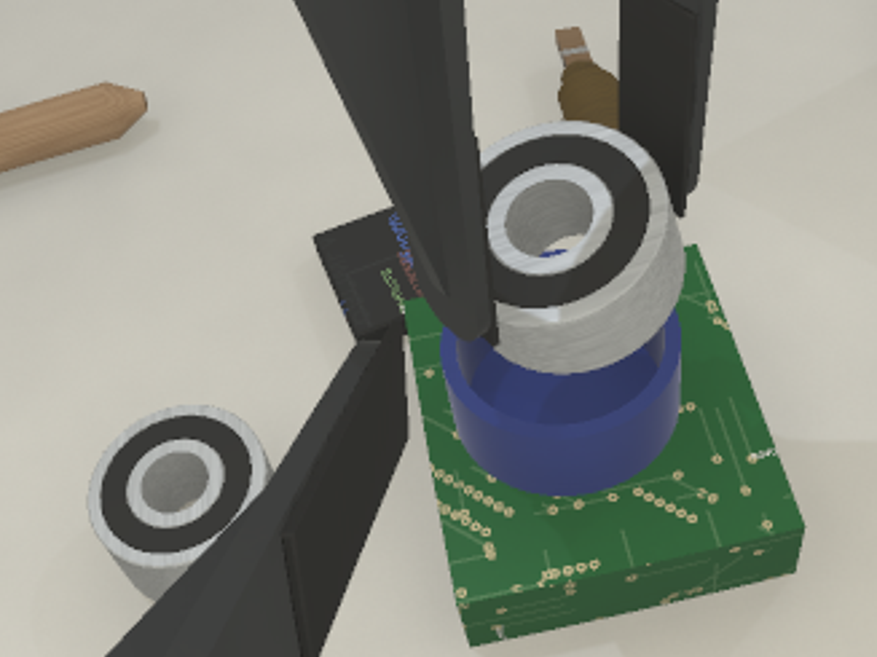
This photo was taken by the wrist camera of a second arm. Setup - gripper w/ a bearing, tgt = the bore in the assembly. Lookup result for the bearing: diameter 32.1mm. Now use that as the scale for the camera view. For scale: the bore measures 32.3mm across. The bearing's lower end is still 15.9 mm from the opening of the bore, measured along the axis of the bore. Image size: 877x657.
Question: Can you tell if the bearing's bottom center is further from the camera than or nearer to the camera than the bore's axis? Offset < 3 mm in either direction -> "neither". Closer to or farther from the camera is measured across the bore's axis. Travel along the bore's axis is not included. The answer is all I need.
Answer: neither

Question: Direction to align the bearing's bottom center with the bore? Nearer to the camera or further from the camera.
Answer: further

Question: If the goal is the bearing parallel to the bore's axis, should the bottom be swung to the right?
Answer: no

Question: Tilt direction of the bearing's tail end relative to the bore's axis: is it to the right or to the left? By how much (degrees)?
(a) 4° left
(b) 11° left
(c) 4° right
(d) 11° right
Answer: b

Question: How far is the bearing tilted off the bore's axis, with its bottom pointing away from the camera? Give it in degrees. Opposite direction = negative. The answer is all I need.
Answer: 11

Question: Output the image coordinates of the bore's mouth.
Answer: [560, 338]

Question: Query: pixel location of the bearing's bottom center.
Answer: [574, 271]

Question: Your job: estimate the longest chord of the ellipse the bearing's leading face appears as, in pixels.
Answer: 223

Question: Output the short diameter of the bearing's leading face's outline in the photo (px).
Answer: 188

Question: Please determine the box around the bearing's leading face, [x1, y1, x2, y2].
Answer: [467, 178, 684, 373]

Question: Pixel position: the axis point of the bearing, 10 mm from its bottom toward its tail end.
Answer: [557, 236]

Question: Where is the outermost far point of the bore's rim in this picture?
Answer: [554, 261]

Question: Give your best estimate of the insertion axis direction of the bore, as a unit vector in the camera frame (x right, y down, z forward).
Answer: [0.00, 0.62, 0.79]

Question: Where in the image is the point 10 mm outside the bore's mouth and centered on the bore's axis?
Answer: [556, 295]

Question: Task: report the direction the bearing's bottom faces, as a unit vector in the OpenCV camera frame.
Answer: [0.18, 0.42, 0.89]

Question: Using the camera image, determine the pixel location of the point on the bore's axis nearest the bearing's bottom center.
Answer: [553, 268]

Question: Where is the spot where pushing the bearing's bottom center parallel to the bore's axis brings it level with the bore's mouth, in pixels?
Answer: [579, 341]
